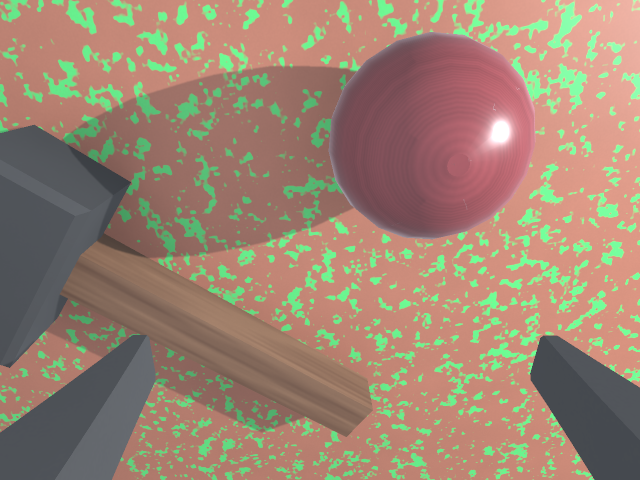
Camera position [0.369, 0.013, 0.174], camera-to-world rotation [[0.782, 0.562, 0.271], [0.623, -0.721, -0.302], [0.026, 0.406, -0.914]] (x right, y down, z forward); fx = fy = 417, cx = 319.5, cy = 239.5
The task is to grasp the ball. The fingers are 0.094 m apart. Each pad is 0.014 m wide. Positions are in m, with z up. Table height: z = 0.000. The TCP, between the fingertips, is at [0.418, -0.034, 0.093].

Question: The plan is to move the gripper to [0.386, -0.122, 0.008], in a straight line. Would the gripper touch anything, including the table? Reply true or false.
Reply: true

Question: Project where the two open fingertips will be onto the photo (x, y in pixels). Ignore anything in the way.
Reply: [61, 322] and [261, 323]

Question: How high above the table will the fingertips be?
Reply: 0.008 m
